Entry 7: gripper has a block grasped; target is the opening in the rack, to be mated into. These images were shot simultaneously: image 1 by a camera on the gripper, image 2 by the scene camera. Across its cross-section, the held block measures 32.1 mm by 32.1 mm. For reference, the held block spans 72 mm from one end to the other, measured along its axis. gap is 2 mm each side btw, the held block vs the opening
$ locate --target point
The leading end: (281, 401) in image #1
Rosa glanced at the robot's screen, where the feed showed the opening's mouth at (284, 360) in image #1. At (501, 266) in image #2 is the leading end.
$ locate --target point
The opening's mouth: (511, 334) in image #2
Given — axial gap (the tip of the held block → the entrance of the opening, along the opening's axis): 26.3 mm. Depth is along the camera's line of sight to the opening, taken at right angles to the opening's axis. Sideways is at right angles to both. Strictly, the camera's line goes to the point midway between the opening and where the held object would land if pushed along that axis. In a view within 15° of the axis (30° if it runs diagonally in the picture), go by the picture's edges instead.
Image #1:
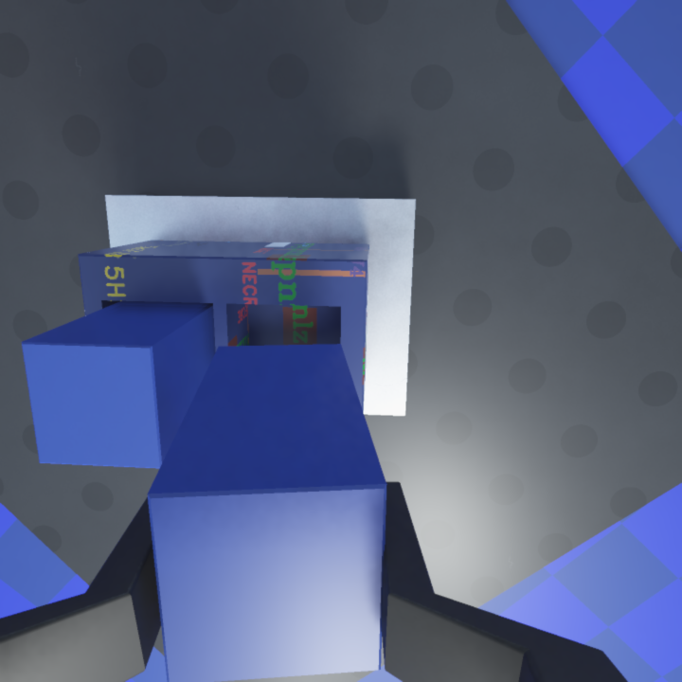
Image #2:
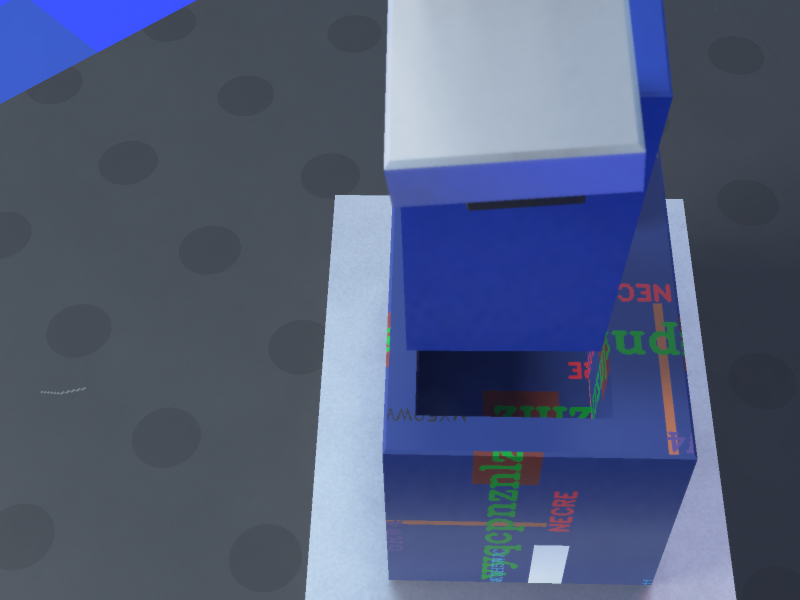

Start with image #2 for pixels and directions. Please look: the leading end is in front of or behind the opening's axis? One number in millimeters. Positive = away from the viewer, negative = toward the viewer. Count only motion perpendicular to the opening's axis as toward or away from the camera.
-4
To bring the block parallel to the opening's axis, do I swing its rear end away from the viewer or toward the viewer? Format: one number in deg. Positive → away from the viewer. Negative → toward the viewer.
9
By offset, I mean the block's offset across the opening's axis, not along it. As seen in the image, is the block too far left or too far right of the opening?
Too far left
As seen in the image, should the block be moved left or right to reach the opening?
Right
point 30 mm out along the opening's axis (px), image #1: (265, 394)
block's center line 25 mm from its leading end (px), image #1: (279, 442)
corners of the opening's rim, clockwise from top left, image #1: (226, 303), (341, 306), (339, 414), (230, 410)
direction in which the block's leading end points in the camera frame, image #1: [-0.08, -0.27, 0.96]
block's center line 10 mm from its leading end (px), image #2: (504, 238)
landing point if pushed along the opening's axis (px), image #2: (494, 350)
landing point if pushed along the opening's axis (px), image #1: (295, 370)
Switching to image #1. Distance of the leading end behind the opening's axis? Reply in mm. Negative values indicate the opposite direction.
1
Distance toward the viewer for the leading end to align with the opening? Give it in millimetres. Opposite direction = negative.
1
